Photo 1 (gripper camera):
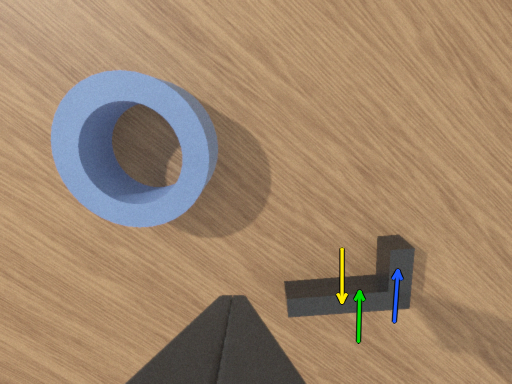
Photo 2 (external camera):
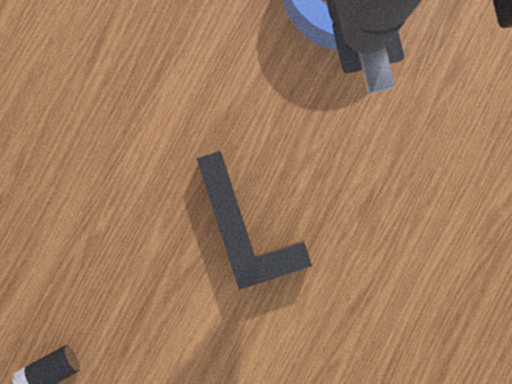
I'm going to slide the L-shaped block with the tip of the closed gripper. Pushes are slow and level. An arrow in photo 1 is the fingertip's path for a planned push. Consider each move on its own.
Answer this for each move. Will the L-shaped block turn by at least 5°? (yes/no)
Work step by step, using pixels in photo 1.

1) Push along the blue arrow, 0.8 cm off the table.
Center of mass: (357, 285)
Path: (394, 321) to (397, 270)
Looking along the push, its line passes 4.3 cm right of the center of mass.
Pushing on the right turns it counterclockwise.
Answer: yes

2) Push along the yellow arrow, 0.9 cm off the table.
Center of mass: (357, 285)
Path: (342, 249) to (342, 302)
Looking along the push, its line passes 1.3 cm right of the center of mass.
Pushing on the right turns it counterclockwise.
Answer: yes
